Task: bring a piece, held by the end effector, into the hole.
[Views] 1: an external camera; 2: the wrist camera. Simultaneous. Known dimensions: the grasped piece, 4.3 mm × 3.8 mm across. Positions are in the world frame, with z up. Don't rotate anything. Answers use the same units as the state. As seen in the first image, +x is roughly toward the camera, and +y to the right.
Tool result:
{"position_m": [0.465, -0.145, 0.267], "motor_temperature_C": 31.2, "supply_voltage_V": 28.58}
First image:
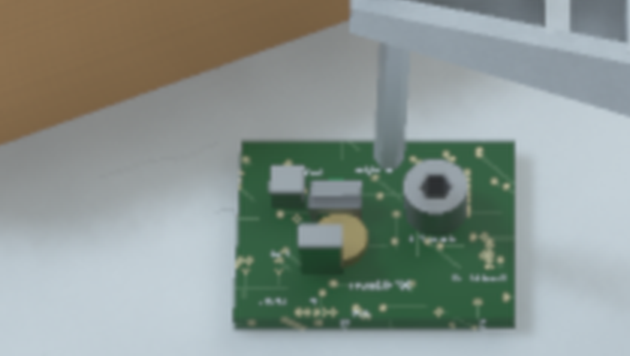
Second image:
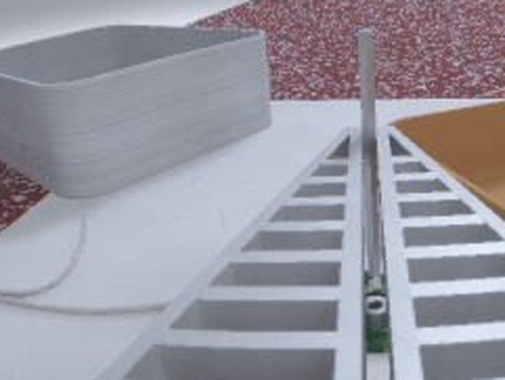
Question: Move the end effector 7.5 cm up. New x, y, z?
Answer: [0.465, -0.145, 0.342]

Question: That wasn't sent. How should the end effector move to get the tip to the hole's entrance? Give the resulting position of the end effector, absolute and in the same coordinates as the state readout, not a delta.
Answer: [0.465, -0.139, 0.260]
